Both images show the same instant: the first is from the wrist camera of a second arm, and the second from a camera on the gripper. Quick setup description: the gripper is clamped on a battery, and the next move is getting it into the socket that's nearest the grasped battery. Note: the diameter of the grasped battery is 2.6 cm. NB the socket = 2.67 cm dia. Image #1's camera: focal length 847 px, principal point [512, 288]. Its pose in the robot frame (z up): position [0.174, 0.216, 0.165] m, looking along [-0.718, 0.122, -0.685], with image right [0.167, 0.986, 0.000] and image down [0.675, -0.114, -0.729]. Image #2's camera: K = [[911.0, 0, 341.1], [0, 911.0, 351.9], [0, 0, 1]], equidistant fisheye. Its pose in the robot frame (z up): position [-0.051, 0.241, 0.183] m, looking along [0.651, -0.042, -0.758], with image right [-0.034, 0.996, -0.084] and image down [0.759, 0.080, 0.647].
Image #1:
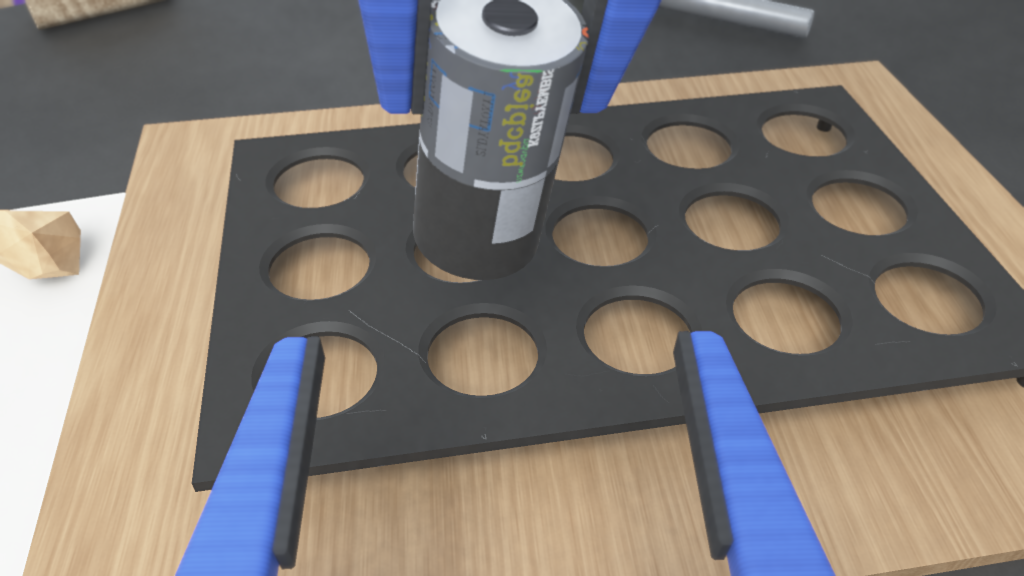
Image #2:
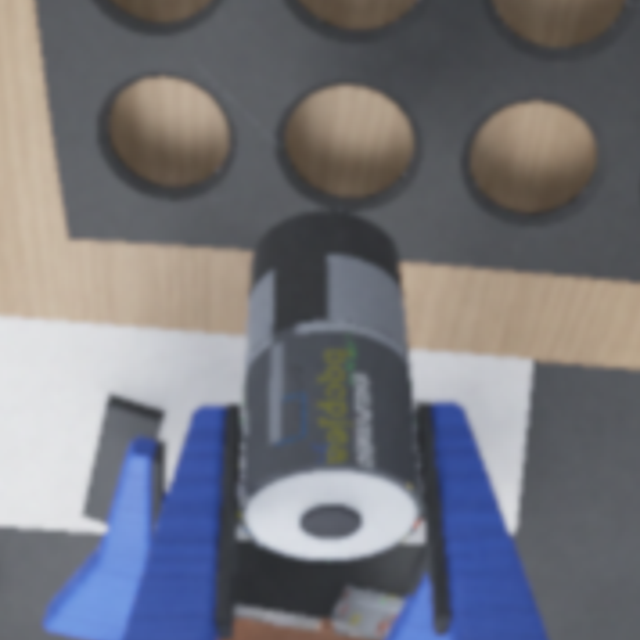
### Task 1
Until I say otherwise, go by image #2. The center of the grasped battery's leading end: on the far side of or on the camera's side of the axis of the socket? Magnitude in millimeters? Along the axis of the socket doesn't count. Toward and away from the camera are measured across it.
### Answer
far side, 3.1 mm

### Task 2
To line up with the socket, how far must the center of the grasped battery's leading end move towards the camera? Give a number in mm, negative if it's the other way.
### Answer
3.1

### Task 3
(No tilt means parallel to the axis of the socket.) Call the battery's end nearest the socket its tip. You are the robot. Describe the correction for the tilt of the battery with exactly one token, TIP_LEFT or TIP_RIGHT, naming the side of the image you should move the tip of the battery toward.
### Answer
TIP_RIGHT

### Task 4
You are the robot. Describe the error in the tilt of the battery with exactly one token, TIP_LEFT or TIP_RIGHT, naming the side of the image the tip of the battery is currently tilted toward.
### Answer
TIP_LEFT

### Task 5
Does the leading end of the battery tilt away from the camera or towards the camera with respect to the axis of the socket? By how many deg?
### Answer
towards, 8°

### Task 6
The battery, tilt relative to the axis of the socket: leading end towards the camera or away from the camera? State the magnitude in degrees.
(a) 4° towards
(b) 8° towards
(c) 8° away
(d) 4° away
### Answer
b
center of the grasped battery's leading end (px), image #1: [476, 232]
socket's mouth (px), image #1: [482, 347]
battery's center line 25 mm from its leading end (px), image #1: [490, 139]
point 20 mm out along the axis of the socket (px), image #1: [480, 286]
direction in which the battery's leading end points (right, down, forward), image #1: [-0.14, 0.63, 0.77]
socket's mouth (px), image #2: [348, 148]
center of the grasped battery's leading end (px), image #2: [325, 266]
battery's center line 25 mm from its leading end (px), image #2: [327, 378]
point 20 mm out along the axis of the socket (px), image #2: [339, 197]
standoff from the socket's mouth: 38.2 mm
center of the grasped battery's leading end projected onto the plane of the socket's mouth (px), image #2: [343, 161]
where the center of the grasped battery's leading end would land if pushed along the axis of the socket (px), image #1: [480, 357]

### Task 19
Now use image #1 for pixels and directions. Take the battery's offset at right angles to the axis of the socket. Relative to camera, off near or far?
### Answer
Near

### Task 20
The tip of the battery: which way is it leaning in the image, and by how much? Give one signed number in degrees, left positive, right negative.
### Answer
8°
